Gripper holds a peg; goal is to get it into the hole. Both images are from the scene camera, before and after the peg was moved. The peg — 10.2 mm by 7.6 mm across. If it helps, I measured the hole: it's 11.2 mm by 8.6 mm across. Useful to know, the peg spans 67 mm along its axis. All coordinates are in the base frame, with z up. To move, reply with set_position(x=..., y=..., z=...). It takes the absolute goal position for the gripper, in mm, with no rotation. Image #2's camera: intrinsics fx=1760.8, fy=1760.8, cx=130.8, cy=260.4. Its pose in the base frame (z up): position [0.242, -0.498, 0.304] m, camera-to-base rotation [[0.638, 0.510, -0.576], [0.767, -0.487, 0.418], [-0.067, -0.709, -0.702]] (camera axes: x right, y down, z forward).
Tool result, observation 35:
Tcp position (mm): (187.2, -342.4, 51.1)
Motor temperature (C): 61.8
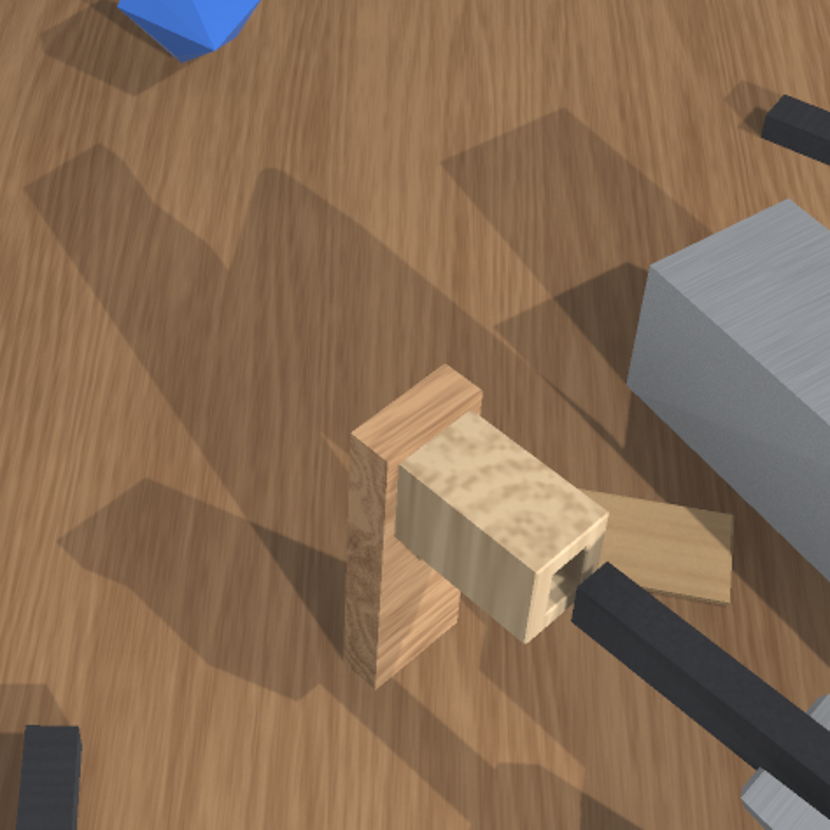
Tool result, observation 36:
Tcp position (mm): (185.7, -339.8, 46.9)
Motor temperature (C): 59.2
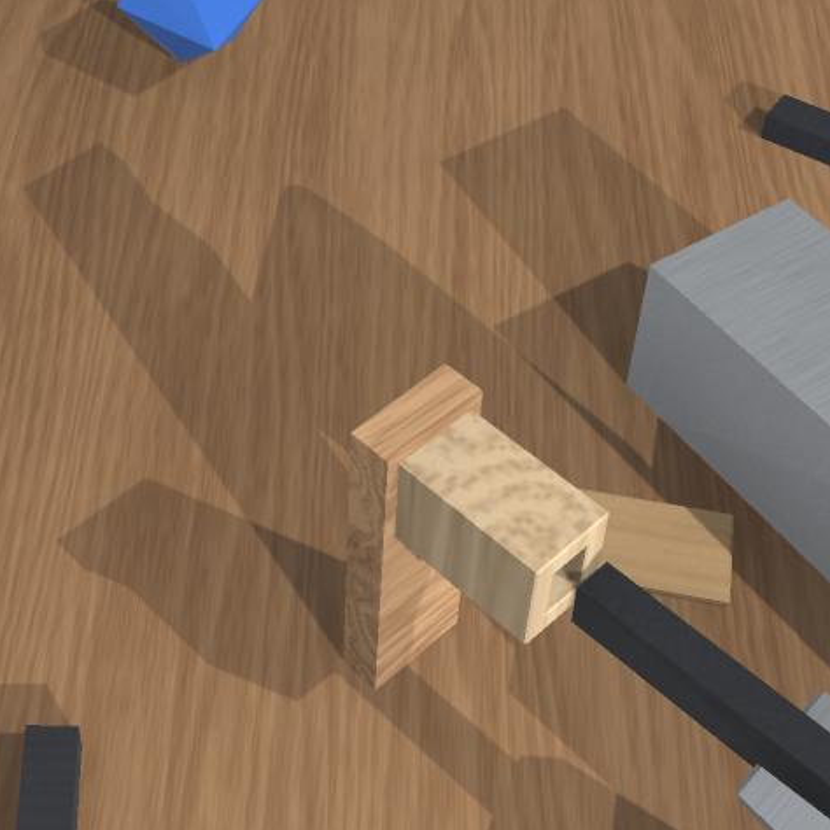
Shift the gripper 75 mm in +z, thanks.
set_position(x=185.7, y=-339.8, z=121.9)
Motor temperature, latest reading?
59.2 C
